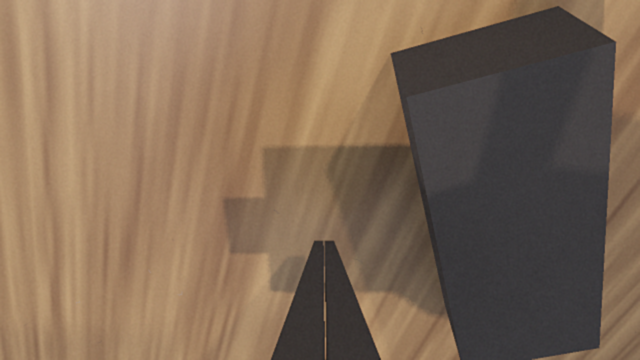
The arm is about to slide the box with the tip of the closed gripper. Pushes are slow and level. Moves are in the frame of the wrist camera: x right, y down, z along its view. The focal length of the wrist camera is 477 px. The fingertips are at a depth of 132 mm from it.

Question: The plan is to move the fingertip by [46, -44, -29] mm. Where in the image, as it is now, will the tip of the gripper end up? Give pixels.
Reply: [537, 68]

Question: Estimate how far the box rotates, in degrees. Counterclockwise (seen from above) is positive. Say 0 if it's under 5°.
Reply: -35
